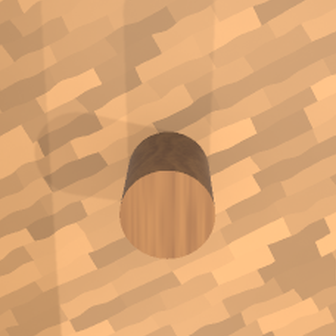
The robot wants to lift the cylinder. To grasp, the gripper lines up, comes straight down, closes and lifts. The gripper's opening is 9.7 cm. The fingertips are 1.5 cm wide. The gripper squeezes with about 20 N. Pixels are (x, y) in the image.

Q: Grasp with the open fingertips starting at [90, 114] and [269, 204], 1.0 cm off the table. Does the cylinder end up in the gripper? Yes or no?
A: Yes
